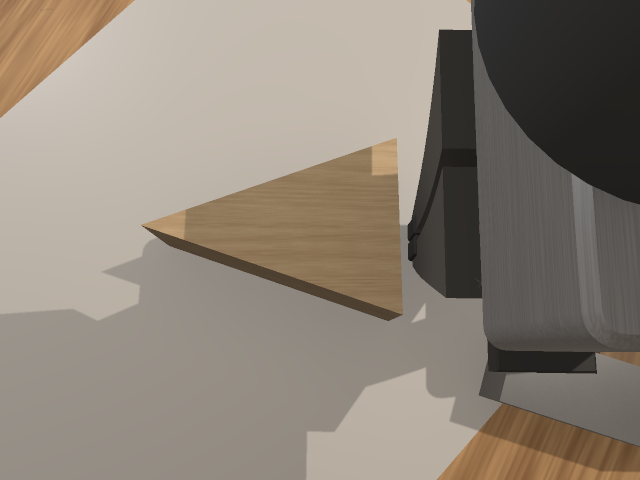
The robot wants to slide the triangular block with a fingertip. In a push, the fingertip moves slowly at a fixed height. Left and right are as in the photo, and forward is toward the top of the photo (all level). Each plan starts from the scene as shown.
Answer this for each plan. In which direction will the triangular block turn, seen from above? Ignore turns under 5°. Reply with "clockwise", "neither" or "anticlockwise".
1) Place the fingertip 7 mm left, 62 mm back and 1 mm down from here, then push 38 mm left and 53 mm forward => anticlockwise
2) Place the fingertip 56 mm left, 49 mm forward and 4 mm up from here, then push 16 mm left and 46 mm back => anticlockwise
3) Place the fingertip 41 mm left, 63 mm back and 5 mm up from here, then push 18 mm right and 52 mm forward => anticlockwise
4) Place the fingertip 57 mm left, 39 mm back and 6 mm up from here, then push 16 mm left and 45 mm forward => clockwise
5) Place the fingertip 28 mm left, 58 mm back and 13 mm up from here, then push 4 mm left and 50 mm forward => anticlockwise
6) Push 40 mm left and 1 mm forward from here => neither
